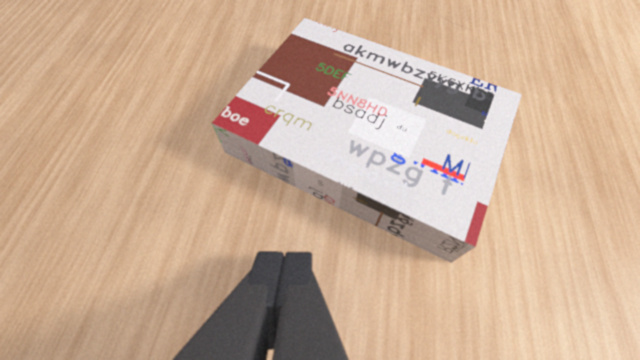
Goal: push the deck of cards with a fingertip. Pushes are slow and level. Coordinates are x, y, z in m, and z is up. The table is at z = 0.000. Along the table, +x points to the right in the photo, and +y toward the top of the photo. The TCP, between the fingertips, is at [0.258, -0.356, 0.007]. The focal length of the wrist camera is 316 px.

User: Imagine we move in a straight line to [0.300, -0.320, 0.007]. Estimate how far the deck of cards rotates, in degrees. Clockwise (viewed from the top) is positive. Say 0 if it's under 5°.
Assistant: -26

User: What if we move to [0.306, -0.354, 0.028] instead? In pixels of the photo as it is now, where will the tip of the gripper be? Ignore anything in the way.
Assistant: [458, 241]

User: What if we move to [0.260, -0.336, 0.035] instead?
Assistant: [284, 170]
